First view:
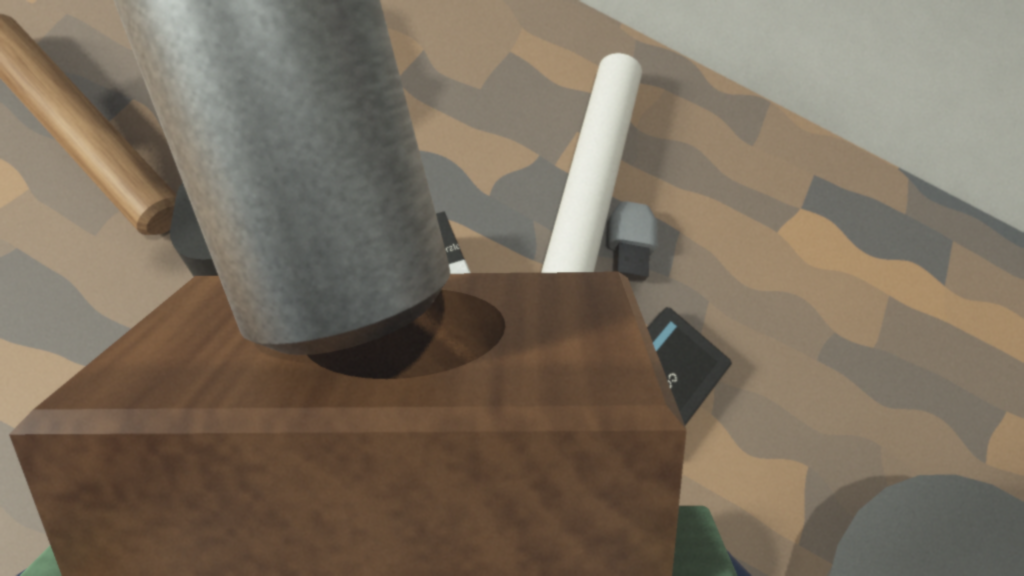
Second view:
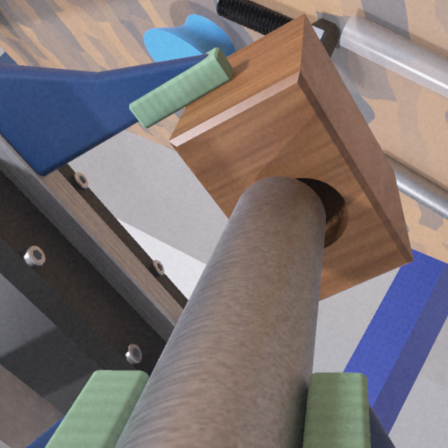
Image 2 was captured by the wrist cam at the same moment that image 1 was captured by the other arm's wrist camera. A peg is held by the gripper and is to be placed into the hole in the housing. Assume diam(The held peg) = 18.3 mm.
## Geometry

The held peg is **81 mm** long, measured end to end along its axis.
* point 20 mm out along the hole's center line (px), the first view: [386, 108]
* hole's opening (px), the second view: [303, 216]
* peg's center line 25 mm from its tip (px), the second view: [265, 272]
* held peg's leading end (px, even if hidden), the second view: [281, 215]
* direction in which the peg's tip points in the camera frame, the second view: [0.03, -0.33, 0.94]
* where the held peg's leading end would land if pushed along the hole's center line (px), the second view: [282, 209]
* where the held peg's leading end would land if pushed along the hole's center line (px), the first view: [357, 343]
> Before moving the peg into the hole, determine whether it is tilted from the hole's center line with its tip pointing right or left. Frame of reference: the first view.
right
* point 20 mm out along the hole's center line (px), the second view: [301, 277]
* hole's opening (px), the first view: [405, 327]
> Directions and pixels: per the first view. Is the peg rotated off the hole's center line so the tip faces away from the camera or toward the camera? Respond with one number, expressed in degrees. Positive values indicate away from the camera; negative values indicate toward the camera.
-6
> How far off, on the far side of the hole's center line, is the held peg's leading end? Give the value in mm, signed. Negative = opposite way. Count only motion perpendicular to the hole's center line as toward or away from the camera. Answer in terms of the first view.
-2
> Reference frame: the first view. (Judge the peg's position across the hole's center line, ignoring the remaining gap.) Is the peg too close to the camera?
Yes.
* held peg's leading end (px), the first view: [354, 317]
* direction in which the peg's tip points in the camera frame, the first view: [0.21, 0.92, 0.32]
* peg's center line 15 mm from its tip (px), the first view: [301, 148]
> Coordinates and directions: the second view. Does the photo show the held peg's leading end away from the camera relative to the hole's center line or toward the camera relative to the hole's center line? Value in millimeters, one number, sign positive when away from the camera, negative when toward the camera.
-1
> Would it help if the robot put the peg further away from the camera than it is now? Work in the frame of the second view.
Yes
